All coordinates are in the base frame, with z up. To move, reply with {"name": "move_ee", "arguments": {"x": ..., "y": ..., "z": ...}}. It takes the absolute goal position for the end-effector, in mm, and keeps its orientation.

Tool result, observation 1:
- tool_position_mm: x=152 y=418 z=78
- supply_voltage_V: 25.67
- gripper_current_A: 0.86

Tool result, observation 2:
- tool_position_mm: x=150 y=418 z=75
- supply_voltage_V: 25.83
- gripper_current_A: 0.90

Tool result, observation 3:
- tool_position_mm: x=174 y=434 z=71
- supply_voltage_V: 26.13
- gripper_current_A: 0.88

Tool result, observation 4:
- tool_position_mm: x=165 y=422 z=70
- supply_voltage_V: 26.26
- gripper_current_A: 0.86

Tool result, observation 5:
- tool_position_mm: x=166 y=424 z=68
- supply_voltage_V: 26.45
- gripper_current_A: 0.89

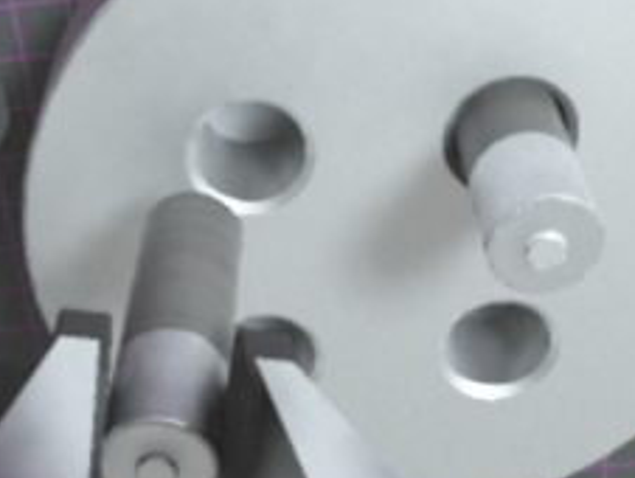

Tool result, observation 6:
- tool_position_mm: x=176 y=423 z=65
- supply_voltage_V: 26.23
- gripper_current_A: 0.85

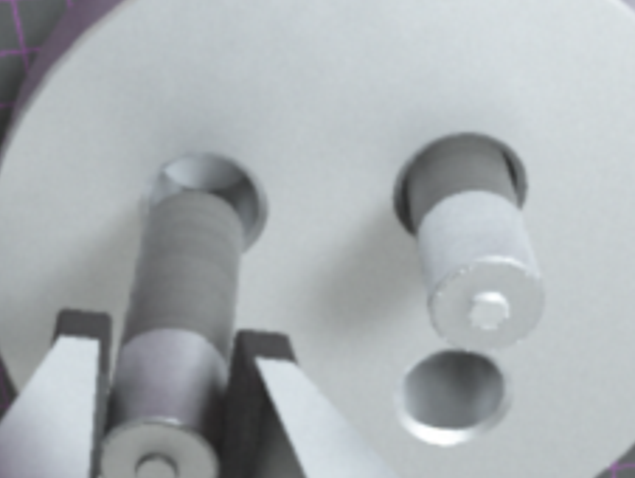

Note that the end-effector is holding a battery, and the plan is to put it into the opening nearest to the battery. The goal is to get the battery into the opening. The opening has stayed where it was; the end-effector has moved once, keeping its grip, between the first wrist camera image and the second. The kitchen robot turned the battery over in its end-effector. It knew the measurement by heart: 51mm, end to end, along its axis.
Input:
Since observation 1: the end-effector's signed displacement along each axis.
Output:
x=24 y=5 z=-13
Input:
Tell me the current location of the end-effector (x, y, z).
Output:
x=176 y=423 z=65
